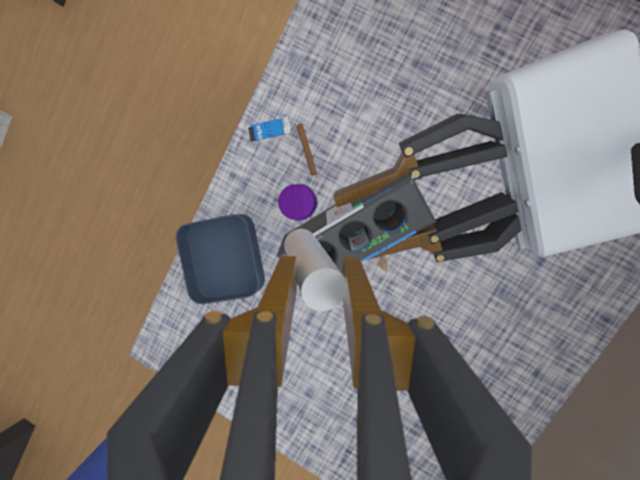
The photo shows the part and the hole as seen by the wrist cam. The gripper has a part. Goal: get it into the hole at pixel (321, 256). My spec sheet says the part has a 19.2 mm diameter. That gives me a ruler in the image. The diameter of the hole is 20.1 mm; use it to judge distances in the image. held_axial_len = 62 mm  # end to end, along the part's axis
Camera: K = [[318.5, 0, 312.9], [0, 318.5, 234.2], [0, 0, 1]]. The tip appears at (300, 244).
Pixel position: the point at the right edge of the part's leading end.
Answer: (316, 244)

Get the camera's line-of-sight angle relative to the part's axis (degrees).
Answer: 20 deg

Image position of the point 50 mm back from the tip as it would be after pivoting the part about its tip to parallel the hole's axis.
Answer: (293, 282)

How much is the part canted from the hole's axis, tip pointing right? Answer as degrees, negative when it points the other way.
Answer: -13

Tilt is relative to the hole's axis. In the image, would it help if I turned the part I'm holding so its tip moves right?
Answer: Yes

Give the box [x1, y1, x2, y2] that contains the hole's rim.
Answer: [305, 242, 336, 270]

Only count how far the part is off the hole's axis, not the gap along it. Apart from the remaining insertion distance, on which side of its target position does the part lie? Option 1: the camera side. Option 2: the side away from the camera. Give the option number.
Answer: 1

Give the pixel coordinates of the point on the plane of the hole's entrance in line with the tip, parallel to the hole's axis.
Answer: (301, 237)

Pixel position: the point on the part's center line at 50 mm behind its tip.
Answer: (318, 278)
